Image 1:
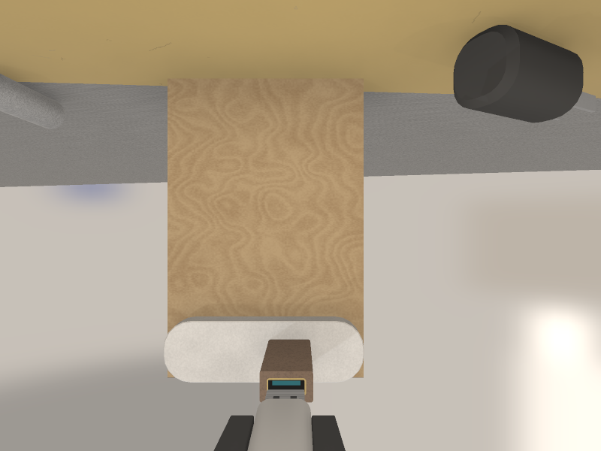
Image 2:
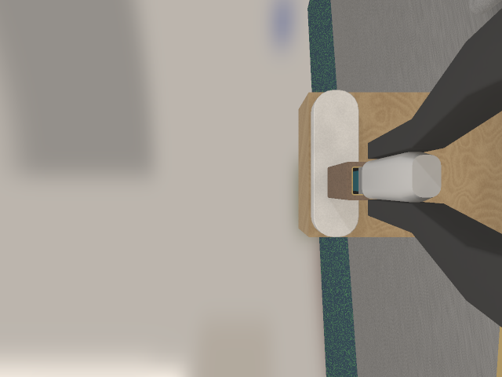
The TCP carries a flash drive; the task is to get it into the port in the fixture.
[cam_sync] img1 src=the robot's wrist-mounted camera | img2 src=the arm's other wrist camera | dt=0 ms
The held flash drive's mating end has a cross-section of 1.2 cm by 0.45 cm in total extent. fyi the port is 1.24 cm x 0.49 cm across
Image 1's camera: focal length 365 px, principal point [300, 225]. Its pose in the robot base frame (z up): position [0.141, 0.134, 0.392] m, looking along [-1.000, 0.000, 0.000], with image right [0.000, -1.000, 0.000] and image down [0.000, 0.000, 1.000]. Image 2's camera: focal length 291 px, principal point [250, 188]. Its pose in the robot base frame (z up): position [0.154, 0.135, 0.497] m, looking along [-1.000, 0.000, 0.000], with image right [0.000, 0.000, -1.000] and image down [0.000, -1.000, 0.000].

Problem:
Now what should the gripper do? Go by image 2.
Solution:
It's lined up and straight, so push it straight in.
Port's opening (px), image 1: [286, 386]
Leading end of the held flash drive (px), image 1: [285, 396]
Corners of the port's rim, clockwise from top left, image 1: [268, 379], [304, 379], [304, 394], [268, 394]
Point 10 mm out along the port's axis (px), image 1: [285, 401]
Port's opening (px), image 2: [358, 180]
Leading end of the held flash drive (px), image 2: [363, 180]
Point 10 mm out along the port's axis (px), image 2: [366, 180]
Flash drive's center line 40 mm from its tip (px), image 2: [412, 177]
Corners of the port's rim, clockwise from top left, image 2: [352, 167], [363, 167], [363, 194], [352, 194]
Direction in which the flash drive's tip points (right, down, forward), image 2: [0.00, 0.00, 1.00]
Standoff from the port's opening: 6.5 mm
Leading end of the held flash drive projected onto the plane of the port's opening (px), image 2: [357, 181]
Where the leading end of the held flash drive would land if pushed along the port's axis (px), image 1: [286, 387]
